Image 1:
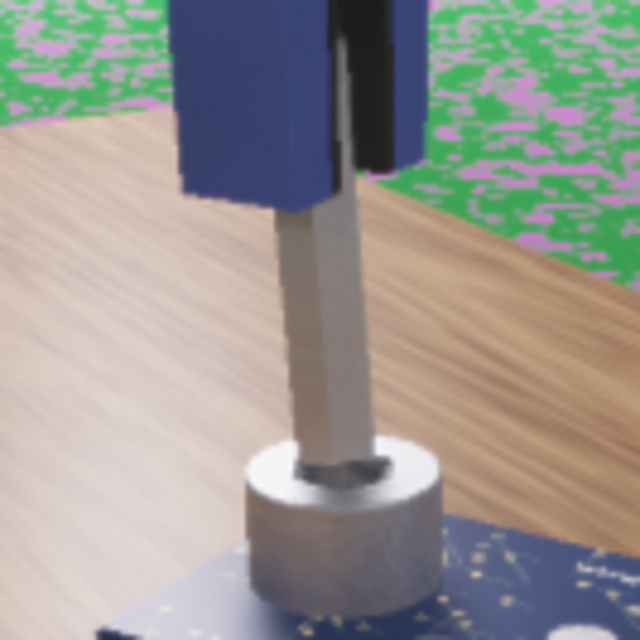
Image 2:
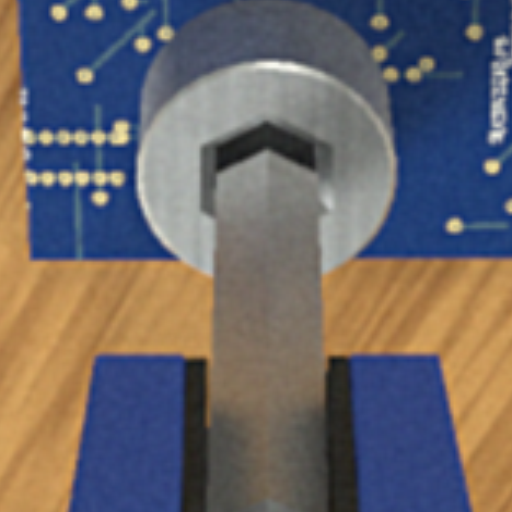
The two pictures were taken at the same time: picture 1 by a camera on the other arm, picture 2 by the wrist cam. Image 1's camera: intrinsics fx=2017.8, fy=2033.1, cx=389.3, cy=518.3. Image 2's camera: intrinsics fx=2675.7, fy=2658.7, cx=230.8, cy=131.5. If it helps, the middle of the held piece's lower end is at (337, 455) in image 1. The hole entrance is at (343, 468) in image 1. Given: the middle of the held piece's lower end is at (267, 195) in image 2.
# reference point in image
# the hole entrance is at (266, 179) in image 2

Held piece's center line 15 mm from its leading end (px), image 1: (325, 323)
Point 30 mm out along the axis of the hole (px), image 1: (338, 201)
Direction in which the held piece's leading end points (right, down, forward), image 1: [0.07, 0.93, 0.35]
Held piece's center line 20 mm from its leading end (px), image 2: (267, 338)
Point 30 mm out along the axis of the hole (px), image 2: (270, 374)
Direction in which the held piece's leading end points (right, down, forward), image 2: [0.01, -0.54, 0.84]
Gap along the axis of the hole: 1.4 mm
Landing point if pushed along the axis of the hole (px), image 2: (267, 186)
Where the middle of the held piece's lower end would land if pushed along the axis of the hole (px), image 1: (337, 467)

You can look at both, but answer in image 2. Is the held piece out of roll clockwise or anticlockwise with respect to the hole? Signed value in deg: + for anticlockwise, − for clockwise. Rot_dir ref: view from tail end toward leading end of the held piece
0

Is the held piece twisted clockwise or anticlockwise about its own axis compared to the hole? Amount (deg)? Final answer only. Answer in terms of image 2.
0 degrees

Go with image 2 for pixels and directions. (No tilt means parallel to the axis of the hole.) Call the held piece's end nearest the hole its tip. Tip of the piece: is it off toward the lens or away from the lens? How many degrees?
Toward the lens, 5°

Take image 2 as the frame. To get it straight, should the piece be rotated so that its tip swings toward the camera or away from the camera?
Away from the camera

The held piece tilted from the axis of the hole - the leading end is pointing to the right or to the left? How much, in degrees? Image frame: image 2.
Right, 1 degree

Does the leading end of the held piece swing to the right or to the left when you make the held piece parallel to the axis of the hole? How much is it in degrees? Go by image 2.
Left, 1 degree

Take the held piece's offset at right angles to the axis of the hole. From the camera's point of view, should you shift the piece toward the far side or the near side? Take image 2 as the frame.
The near side

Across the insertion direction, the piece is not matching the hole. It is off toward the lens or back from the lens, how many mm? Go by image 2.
Back from the lens, 0.7 mm.
